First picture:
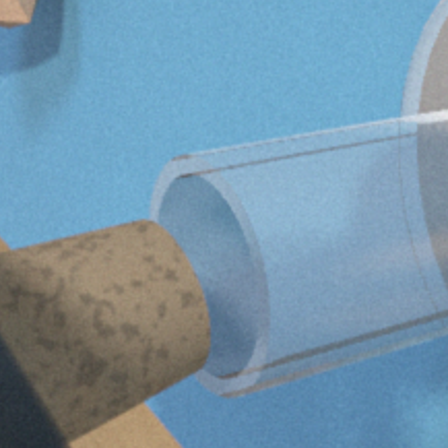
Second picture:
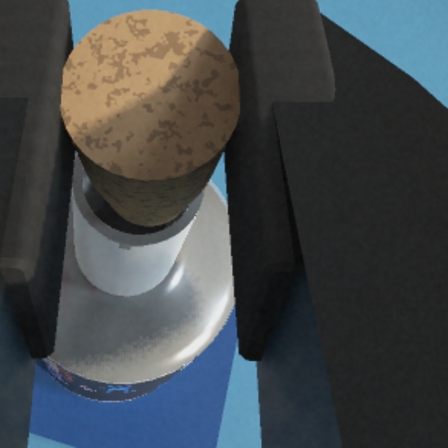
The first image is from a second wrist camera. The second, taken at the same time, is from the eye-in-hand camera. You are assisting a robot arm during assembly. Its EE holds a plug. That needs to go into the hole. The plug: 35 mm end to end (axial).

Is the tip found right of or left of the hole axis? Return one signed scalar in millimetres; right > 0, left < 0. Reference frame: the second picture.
1.5

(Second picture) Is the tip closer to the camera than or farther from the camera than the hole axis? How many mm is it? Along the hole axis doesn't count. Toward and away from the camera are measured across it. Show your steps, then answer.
The second picture: tip at (149, 181), hole at (138, 178)
The first picture: tip at (165, 296), hole at (203, 277)
Let g be the gap along the axis, d the offset away from the second picture's camera, and s the offset to the right in the second picture
s ≈ 1.5 mm
In the second picture it looks -0.1 mm out along the axis: 0.35 g + 0.94 d - 0.02 s = -0.1
In the first picture it looks 3.2 mm out along the axis: 0.89 g + 0.24 d - 0.39 s = 3.2
Solving: g = 4.7 mm, d = -1.8 mm
So: Closer, 1.8 mm

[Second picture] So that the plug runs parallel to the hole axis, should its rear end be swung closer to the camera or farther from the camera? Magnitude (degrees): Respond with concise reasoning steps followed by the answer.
Tip at (149, 181)
30 mm back along its center line: (150, 108)
If it were straight, that would be at (173, 80)
The difference has a component of 31.0 px closer to the camera
At about 8.81 px/mm, that's 31.0 / 8.81 = 3.5 mm
Its rear end leans asin(3.5 / 30) = 7° that way, so its tip points farther from the camera
So: Farther, 7°

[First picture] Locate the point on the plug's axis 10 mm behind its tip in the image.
(50, 341)

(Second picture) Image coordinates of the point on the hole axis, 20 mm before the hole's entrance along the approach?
(150, 121)

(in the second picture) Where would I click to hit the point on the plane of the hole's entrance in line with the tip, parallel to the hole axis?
(146, 192)

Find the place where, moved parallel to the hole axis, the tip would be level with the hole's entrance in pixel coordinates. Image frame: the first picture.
(219, 284)
